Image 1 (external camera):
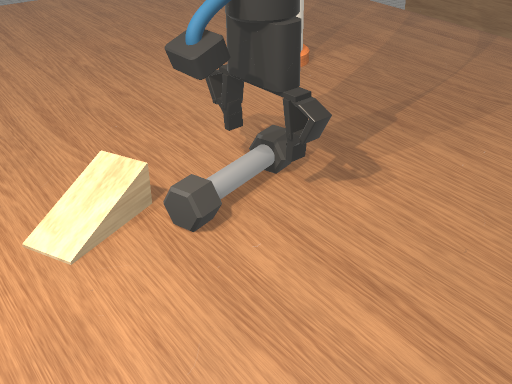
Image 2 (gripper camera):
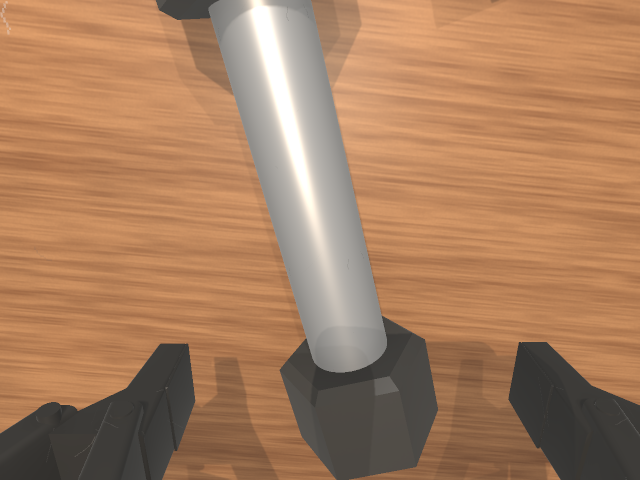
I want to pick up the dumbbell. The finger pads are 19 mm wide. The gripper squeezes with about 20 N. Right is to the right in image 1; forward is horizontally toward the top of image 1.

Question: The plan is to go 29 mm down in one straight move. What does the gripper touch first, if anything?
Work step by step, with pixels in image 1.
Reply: Path of the gripper's tip: (263, 141) to (263, 166)
Height above the table: 37 mm to 8 mm
Nothing is in the way.
Answer: Nothing
